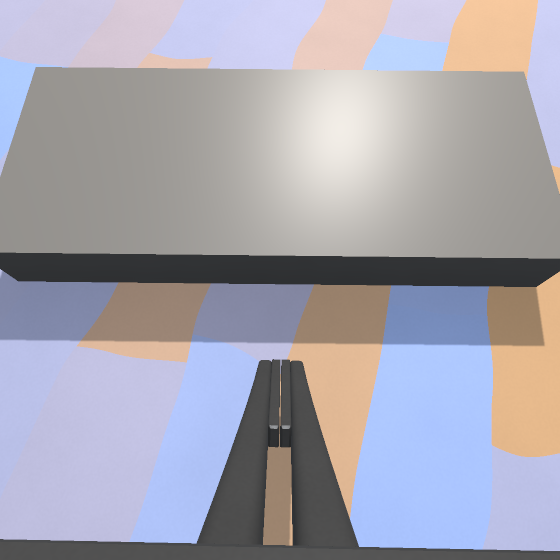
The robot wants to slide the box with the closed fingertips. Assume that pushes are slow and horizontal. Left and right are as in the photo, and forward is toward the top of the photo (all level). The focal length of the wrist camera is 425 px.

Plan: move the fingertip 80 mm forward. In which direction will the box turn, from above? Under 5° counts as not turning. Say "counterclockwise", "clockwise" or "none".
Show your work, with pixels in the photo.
The push goes from (280, 367) to (279, 142).
In the photo, it goes mostly up.
The center of mass is at (278, 173).
The push's line passes through the center of mass.
Pushing up, through the center of mass, slides it with almost no turn.
Answer: none

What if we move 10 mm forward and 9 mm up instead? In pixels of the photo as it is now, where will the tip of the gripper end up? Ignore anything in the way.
(280, 322)

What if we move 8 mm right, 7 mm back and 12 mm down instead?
(306, 397)

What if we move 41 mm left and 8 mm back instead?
(133, 397)

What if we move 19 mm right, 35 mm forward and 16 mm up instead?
(349, 231)
